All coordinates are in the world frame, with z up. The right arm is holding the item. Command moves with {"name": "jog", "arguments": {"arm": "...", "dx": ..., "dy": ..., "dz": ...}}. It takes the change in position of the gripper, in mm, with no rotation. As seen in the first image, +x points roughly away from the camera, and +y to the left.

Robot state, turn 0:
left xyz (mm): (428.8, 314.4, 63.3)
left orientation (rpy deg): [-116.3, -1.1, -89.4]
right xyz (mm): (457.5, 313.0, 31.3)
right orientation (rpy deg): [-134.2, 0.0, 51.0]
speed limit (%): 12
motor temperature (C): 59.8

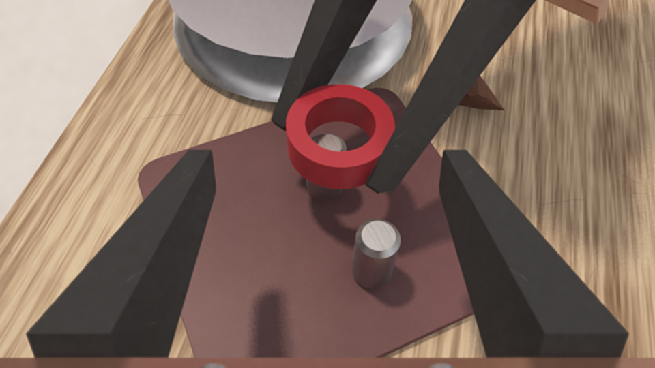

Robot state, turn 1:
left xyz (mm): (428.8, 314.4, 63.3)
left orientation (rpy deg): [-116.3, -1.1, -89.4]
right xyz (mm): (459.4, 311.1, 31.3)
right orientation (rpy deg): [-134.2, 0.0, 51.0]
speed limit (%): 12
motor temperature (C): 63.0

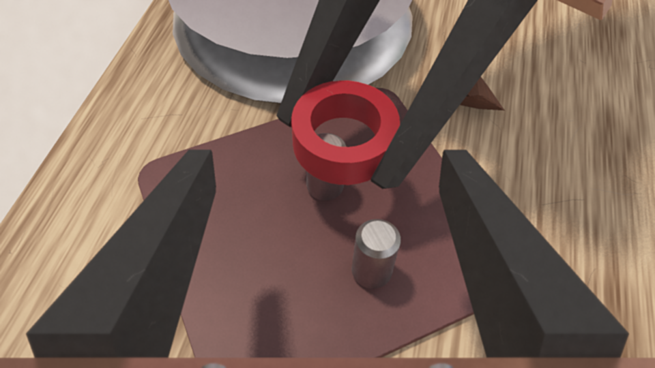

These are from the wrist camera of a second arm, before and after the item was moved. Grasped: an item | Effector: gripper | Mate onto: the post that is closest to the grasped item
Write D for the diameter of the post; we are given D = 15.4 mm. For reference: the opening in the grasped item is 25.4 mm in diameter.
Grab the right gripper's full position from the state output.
(459.4, 311.1, 31.3)
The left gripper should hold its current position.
{"name": "jog", "arguments": {"arm": "left", "dx": 0.0, "dy": 0.0, "dz": 0.0}}
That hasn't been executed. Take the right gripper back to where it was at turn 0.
{"name": "jog", "arguments": {"arm": "right", "dx": -1.9, "dy": 1.9, "dz": 0.0}}
